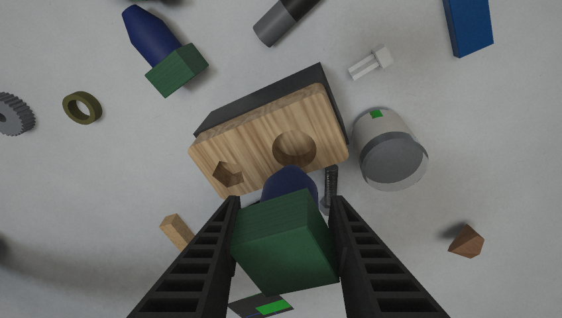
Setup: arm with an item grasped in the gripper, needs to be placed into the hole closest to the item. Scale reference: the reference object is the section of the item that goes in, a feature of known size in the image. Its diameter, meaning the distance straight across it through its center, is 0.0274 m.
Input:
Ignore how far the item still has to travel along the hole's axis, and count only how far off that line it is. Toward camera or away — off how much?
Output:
2.4 mm toward the camera.
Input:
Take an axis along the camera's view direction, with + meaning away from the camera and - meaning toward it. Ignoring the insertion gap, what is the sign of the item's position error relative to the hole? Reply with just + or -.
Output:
-
